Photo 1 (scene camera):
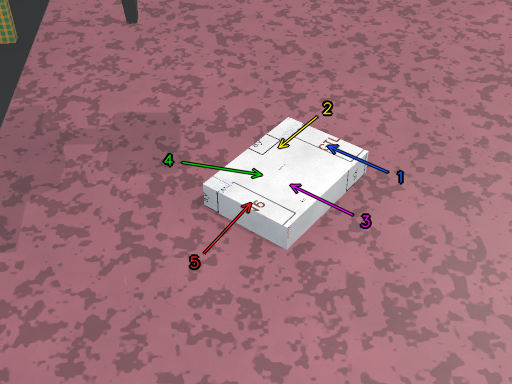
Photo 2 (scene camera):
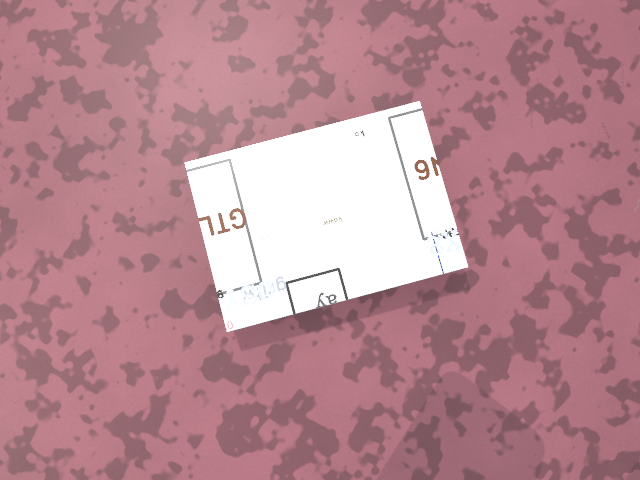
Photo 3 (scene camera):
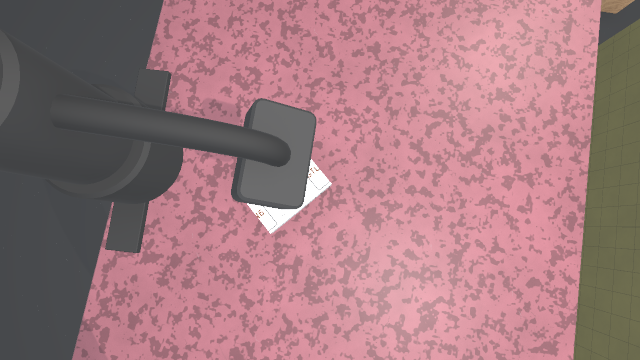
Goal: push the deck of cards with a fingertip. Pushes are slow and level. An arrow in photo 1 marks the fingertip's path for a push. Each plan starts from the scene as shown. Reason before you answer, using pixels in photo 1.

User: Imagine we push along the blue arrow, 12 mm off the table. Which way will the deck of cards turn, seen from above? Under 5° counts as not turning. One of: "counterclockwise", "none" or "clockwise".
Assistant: Center of mass: (287, 178)
Path: (387, 172) to (328, 146)
Looking along the push, its line passes 41 mm right of the center of mass.
Pushing on the right turns it counterclockwise.
Answer: counterclockwise

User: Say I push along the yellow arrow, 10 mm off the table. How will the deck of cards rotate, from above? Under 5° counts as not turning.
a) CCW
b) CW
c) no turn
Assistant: Center of mass: (287, 178)
Path: (316, 116) to (279, 147)
Looking along the push, its line passes 23 mm right of the center of mass.
Pushing on the right turns it counterclockwise.
Answer: a
